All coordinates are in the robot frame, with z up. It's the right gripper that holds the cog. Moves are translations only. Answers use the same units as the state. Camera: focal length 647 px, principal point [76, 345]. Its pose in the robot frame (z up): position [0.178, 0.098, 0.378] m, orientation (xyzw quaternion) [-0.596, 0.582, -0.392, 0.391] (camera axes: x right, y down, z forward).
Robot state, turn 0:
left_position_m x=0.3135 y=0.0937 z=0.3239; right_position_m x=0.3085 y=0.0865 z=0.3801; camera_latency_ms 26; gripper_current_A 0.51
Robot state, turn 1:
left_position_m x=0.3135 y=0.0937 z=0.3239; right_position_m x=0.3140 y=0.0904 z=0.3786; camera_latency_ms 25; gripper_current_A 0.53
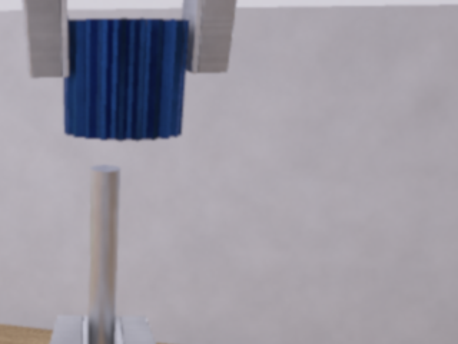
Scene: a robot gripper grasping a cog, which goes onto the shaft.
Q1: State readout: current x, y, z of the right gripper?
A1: x=0.3140 y=0.0904 z=0.3786
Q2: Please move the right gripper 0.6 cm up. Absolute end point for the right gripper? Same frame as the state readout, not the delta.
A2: x=0.3140 y=0.0904 z=0.3846
